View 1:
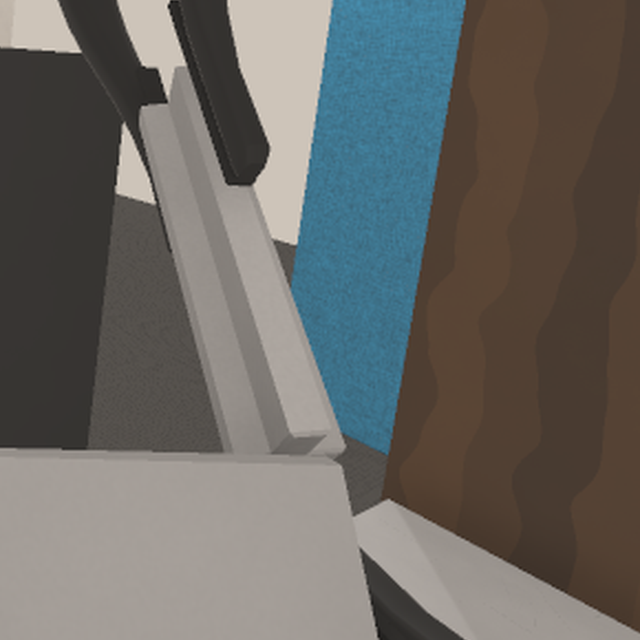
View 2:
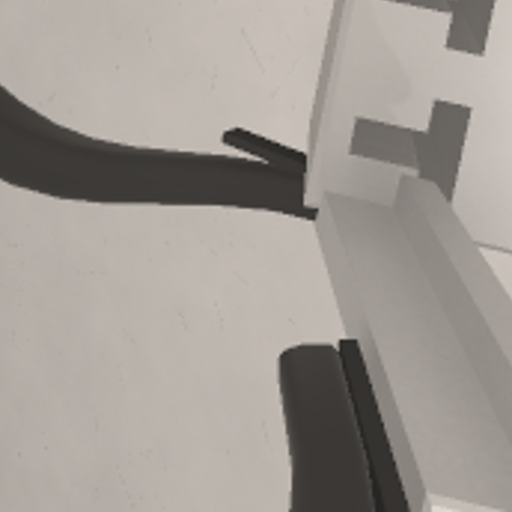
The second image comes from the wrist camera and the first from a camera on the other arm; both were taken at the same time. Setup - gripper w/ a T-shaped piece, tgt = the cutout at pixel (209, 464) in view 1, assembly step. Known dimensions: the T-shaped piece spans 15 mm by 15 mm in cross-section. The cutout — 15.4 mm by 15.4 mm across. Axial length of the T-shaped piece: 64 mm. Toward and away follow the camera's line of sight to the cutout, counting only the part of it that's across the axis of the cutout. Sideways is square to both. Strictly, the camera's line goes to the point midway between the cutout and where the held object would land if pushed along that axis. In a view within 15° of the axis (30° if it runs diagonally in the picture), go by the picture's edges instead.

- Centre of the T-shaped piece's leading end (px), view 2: (369, 219)
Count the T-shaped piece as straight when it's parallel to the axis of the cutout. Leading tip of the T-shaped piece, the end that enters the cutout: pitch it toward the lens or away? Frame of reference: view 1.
Away
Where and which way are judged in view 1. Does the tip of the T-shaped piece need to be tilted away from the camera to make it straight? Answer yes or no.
yes
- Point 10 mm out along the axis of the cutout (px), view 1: (200, 389)
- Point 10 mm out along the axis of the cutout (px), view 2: (411, 177)
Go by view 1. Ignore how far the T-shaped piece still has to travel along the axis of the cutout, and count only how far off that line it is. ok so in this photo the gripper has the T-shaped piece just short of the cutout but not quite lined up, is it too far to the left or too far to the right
too far to the right
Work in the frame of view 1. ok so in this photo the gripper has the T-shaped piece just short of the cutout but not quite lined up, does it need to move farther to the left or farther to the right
farther to the left
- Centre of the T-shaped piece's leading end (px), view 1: (296, 450)
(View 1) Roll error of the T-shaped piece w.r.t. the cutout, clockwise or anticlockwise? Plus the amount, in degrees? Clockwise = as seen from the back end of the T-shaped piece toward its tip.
Clockwise, 4°
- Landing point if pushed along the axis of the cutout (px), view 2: (369, 214)
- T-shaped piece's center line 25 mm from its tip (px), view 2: (407, 306)
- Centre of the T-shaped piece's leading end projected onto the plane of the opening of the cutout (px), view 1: (298, 463)
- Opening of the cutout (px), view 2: (406, 147)
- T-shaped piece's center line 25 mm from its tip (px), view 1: (242, 281)
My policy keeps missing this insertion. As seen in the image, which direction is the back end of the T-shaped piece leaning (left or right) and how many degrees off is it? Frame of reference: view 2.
Right, 8 degrees
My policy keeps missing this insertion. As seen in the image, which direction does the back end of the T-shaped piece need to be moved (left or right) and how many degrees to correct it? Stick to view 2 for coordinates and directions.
Left, 8 degrees
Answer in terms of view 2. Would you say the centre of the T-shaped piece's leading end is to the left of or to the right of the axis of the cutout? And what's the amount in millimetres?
Left, 6.3 mm
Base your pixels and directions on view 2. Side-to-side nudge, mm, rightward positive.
6.3 mm
